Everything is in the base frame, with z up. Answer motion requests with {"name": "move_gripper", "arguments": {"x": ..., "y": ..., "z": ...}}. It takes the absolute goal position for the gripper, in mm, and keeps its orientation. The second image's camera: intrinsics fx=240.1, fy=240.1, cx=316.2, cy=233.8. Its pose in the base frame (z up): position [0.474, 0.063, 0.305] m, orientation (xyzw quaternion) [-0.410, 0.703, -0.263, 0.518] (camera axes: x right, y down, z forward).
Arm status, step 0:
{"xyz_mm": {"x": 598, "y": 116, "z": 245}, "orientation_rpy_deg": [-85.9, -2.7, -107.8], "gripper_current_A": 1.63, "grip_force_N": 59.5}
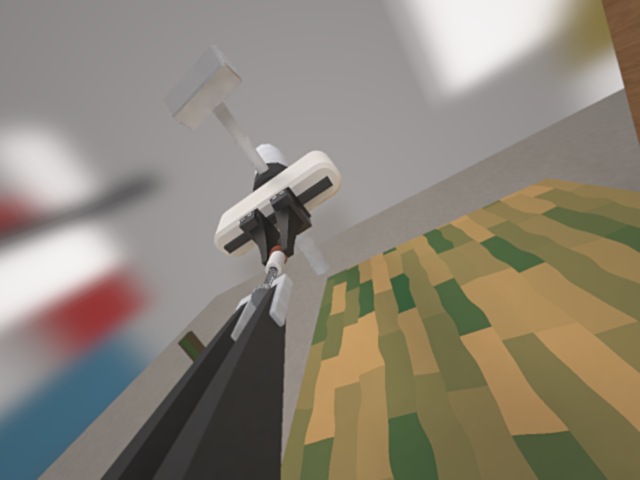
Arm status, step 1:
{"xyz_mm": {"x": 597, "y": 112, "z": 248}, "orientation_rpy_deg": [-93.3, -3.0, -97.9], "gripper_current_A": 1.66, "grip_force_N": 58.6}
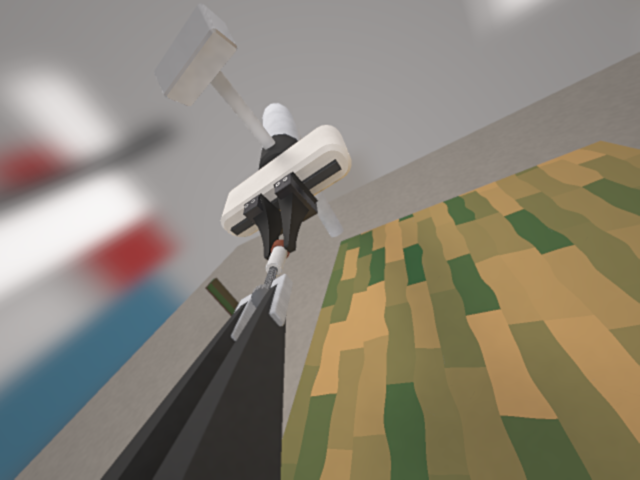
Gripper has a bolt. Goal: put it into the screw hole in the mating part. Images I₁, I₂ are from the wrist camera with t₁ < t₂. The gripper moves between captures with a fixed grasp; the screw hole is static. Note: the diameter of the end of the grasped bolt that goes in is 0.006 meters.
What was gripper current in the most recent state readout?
1.66 A
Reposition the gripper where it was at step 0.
{"name": "move_gripper", "arguments": {"x": 598, "y": 116, "z": 245}}
